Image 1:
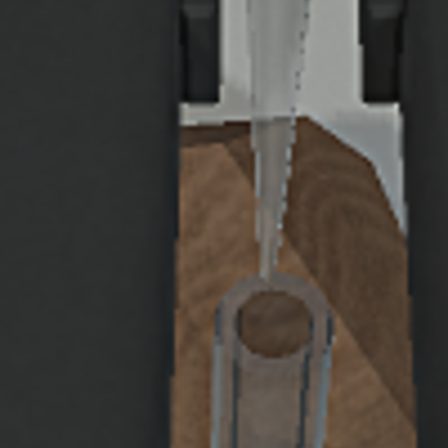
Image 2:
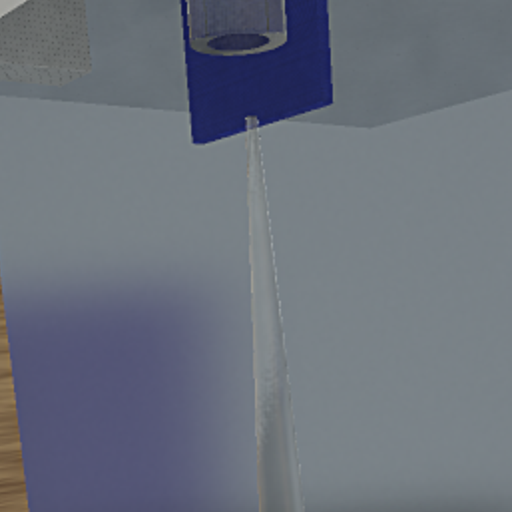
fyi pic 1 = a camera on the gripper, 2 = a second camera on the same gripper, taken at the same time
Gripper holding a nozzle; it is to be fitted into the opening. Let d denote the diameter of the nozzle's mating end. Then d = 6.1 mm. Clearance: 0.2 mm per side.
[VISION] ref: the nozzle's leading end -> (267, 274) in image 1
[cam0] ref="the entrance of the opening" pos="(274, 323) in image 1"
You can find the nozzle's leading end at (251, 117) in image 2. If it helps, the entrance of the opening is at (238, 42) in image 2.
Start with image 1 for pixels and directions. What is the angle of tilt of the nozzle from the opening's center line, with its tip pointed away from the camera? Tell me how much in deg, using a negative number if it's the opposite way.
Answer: 0
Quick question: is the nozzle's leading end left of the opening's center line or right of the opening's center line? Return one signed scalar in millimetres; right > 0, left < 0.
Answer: -1
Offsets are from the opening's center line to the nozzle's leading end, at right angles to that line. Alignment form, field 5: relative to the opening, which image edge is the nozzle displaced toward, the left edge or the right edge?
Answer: Left edge
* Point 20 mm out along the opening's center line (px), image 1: (282, 185)
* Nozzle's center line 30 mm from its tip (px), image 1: (276, 45)
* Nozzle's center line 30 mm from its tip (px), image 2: (273, 402)
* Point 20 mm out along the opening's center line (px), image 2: (253, 241)
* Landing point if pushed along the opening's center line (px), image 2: (245, 41)
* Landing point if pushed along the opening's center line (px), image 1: (265, 323)
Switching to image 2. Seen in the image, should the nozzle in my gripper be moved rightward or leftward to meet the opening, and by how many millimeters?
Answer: Leftward, 1 mm
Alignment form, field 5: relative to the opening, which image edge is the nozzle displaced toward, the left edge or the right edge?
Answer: Right edge
